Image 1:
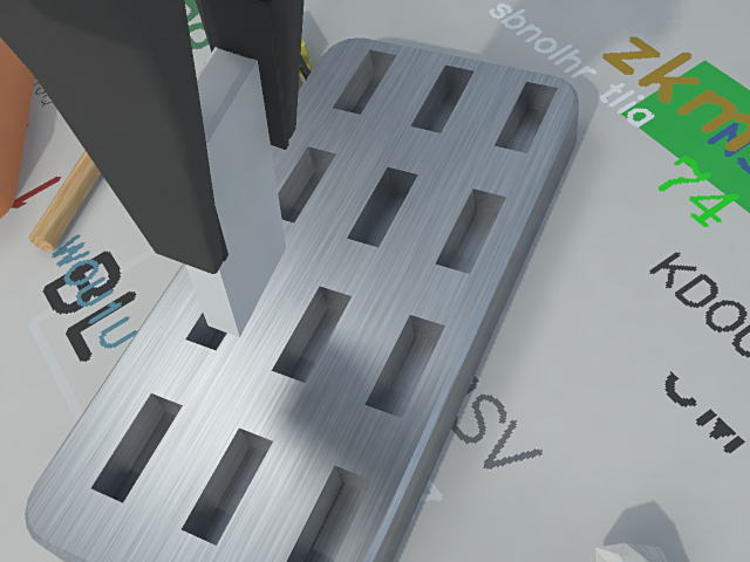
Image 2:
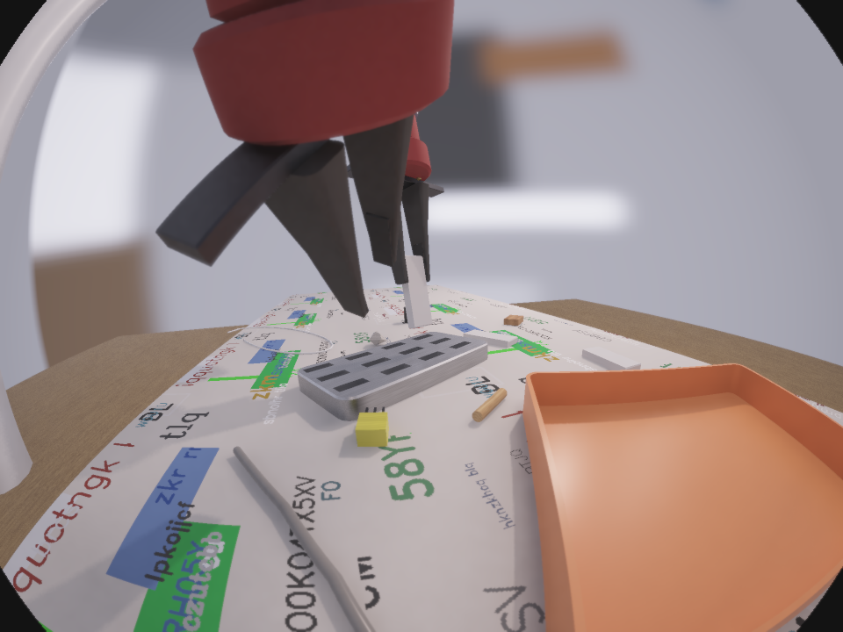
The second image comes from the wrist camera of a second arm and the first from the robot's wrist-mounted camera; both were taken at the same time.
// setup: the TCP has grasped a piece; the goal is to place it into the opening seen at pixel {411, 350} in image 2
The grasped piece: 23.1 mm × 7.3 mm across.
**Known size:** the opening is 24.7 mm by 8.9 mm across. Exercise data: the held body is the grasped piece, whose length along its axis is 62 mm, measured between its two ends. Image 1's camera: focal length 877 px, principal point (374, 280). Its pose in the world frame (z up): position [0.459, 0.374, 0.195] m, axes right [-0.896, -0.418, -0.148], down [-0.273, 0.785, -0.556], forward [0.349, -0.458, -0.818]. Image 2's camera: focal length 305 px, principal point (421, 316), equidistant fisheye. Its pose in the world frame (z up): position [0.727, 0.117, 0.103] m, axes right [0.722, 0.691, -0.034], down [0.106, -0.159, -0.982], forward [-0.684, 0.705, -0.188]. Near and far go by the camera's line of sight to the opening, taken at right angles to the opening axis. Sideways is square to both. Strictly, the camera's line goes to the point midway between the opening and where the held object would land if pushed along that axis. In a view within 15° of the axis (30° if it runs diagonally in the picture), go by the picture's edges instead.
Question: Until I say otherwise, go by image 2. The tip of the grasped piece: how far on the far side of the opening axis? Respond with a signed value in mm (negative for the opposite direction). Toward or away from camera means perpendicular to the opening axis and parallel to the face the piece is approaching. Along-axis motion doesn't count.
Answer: -2.4
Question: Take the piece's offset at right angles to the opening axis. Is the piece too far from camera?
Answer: No
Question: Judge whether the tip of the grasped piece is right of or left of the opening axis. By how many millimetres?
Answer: 9.0 mm right
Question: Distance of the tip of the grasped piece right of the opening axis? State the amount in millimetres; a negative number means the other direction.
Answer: +9.0
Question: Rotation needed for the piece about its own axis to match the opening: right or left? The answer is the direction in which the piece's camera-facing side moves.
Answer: left
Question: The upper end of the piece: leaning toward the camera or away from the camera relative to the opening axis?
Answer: away
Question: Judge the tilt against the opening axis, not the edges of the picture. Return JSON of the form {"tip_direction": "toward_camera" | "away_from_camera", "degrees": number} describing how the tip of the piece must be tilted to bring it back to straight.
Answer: {"tip_direction": "away_from_camera", "degrees": 10}
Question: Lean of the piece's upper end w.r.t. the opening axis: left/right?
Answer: left
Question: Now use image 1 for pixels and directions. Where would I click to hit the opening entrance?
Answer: (312, 332)
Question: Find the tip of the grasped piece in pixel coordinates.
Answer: (248, 287)
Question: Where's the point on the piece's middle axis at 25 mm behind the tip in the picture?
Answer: (233, 227)
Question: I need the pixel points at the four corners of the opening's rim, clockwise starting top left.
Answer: (319, 286), (352, 296), (305, 383), (271, 370)
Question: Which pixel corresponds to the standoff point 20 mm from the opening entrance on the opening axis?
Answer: (293, 285)
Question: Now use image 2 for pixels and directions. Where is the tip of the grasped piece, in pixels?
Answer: (420, 326)
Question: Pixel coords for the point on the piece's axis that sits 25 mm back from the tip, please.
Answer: (416, 297)
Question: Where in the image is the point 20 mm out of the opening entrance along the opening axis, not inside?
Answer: (410, 328)
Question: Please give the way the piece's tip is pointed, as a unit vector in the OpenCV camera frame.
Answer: [0.15, 0.99, 0.02]
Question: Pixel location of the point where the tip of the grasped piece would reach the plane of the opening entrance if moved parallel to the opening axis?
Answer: (421, 350)
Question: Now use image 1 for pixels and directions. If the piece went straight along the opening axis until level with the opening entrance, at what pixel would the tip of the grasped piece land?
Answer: (273, 338)
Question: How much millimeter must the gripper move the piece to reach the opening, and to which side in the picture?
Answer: 8.9 mm to the right
